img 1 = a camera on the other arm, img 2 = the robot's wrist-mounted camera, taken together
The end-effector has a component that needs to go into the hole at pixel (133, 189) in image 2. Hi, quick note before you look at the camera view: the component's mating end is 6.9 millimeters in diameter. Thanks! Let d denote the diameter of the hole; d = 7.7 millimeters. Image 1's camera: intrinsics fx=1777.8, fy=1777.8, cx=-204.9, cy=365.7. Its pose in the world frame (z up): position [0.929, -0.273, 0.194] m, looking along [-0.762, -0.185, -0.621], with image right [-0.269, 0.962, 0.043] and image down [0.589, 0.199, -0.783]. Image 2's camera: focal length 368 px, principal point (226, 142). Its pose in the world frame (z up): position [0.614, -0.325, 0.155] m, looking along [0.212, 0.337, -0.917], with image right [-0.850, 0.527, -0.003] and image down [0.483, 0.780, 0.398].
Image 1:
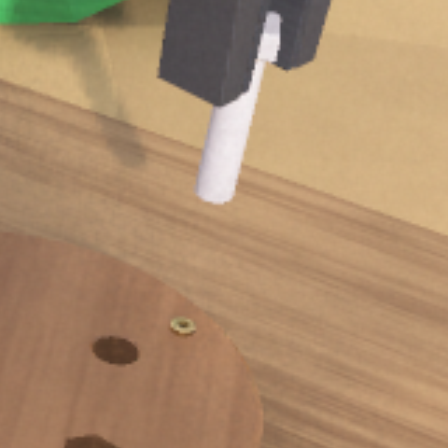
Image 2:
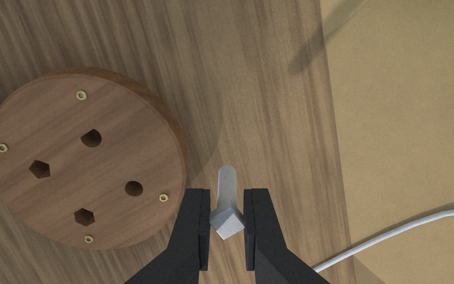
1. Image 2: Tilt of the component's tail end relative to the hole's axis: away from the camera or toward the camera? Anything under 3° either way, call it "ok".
ok

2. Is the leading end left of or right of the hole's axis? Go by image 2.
Right

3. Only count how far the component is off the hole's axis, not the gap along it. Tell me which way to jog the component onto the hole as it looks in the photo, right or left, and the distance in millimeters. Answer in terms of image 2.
Left, 35.6 millimeters

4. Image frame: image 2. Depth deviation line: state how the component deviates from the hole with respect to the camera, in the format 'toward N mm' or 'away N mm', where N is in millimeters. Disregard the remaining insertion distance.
toward 22.3 mm
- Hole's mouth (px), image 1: (115, 348)
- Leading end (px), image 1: (213, 193)
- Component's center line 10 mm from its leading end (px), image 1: (224, 145)
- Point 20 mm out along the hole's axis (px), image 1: (135, 248)
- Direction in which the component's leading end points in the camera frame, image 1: [-0.05, 0.78, 0.62]
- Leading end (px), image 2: (227, 172)
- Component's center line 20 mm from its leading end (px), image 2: (227, 200)
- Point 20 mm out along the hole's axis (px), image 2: (121, 216)
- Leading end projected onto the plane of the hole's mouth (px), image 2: (227, 163)
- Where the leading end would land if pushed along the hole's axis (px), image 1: (205, 229)

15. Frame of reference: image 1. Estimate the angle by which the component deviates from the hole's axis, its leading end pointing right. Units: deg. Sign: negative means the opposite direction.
0
